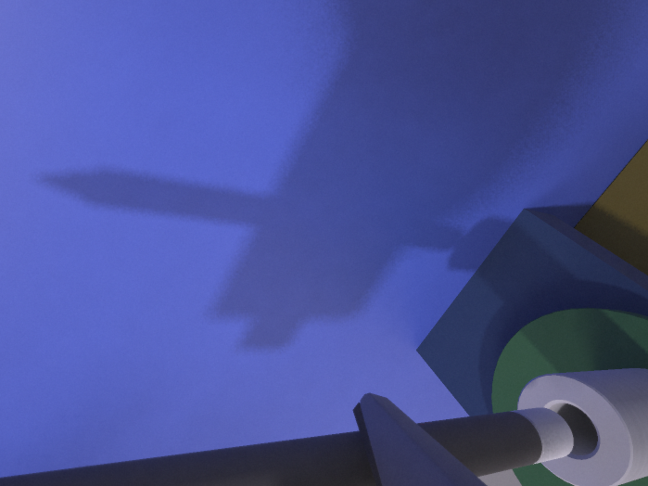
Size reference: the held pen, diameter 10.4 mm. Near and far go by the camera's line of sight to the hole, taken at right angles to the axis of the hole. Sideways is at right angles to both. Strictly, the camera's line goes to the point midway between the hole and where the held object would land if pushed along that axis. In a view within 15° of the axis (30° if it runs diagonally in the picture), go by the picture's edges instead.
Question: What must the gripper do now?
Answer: It's lined up and straight, so guide it straight in.
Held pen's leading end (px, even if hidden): [550, 431]
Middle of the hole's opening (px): [568, 428]
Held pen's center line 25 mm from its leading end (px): [488, 442]
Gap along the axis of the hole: 8.7 mm
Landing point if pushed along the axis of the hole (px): [569, 428]
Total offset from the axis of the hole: 0.2 mm
